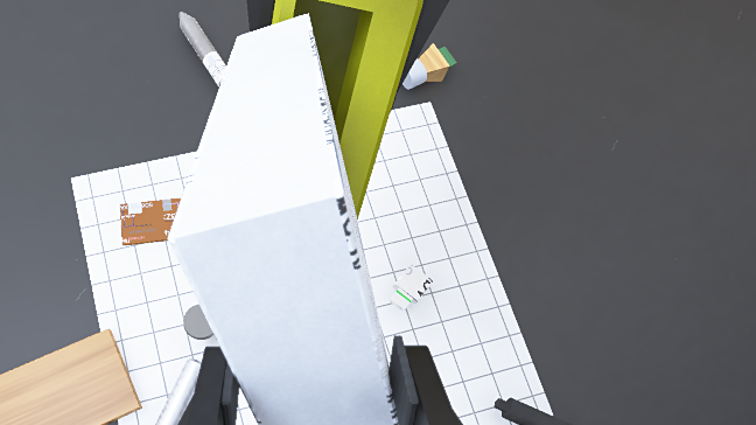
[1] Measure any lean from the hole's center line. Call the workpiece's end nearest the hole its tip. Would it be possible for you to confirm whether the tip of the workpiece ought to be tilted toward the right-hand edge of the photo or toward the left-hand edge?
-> It ought to be tilted toward the right-hand edge.

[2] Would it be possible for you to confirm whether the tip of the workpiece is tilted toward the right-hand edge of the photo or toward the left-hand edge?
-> It is tilted toward the left-hand edge.

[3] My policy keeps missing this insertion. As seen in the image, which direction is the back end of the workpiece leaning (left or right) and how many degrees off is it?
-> Right, 2 degrees

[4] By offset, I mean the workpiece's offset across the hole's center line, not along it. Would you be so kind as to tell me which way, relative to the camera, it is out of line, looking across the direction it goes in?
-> Away from the camera

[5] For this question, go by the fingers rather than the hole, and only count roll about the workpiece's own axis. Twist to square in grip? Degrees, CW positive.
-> +16°

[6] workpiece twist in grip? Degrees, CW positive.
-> -16°

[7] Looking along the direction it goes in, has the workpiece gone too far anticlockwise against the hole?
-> Yes

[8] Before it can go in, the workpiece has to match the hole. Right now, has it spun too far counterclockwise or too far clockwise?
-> counterclockwise

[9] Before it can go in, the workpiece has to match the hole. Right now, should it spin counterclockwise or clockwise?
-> clockwise

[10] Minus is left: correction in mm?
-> 2.0 mm
